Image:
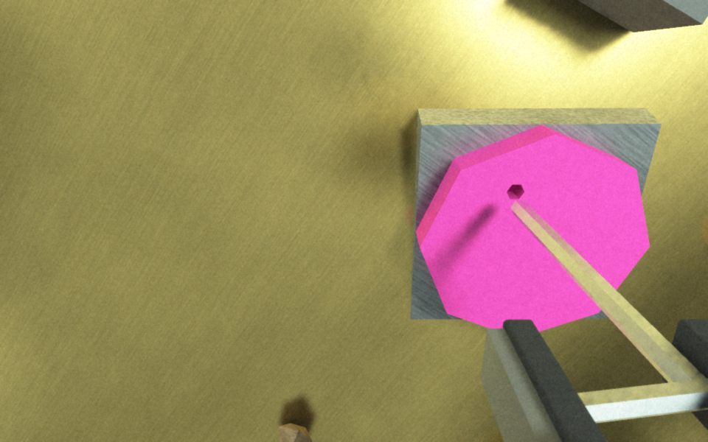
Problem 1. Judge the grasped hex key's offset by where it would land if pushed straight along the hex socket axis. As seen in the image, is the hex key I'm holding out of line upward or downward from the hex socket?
downward

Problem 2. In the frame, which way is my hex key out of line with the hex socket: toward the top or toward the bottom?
bottom

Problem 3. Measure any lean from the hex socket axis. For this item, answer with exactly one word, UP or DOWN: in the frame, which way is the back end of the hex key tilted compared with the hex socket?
DOWN

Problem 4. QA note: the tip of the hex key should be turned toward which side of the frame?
Right

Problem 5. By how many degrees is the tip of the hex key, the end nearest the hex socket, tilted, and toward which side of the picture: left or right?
8° to the left

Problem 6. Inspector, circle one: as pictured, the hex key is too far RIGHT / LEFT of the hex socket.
Left

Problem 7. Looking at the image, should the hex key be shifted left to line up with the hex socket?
No

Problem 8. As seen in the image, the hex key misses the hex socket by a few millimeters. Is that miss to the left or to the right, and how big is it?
To the left, 2.3 mm
